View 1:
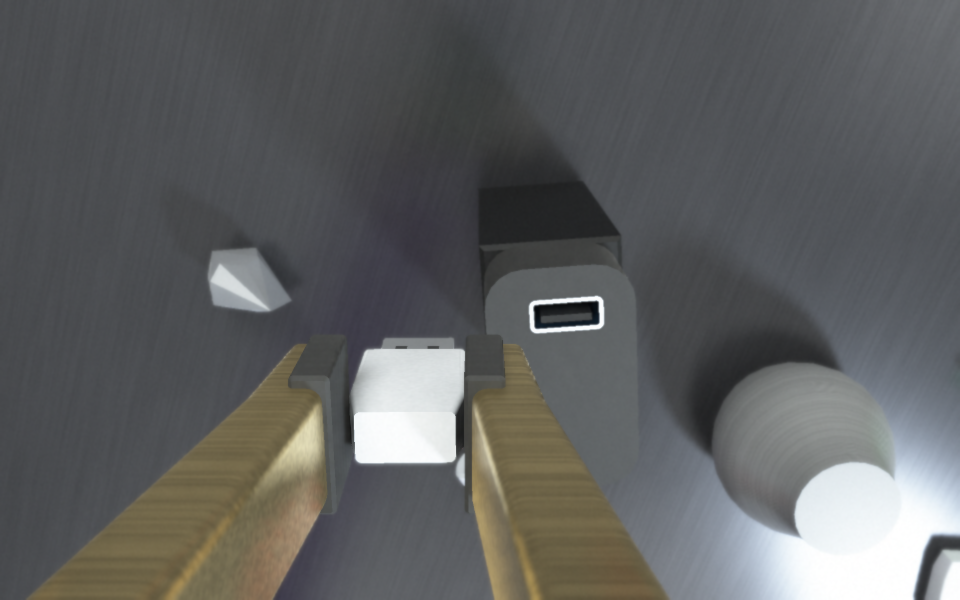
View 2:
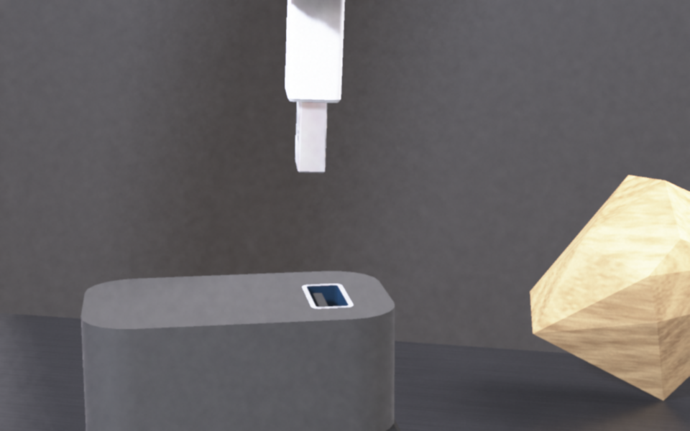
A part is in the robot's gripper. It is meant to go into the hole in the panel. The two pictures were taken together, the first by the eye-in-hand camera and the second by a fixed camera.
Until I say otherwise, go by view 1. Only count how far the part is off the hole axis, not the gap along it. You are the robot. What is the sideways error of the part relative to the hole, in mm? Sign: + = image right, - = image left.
-26.8 mm

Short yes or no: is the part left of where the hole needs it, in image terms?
Yes

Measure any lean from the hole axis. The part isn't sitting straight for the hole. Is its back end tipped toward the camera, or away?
Toward

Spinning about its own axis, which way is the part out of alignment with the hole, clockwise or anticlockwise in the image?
It's out clockwise.

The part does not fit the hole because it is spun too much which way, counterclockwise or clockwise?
clockwise

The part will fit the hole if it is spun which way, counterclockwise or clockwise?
counterclockwise
